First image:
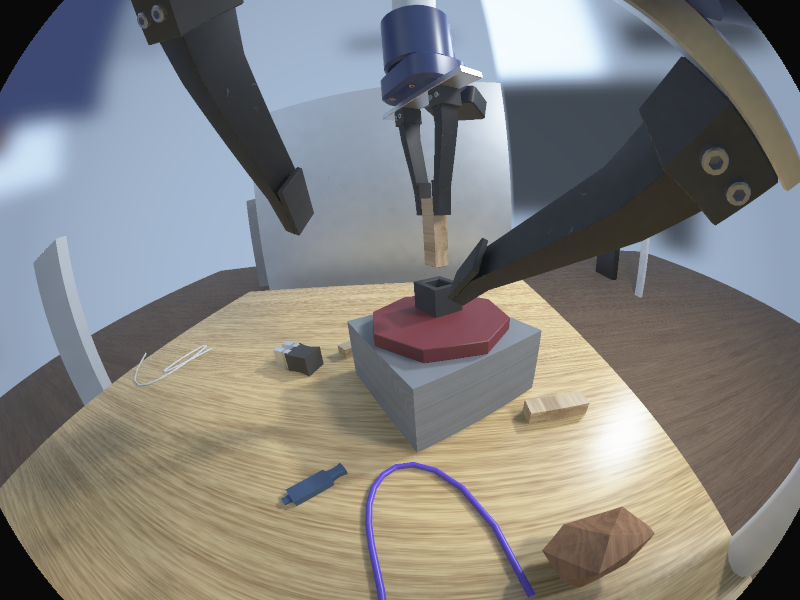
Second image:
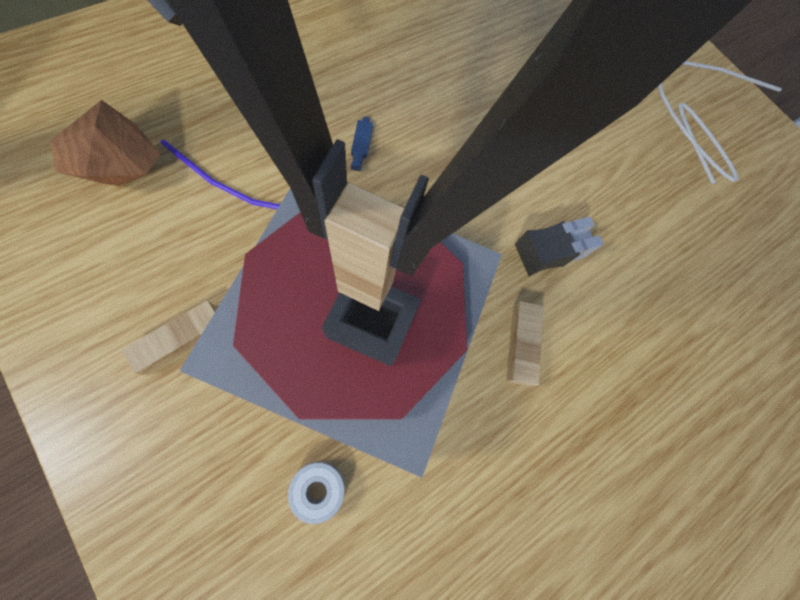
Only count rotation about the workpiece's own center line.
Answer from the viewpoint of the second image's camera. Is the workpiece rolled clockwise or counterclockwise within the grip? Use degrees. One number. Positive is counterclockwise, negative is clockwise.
-2
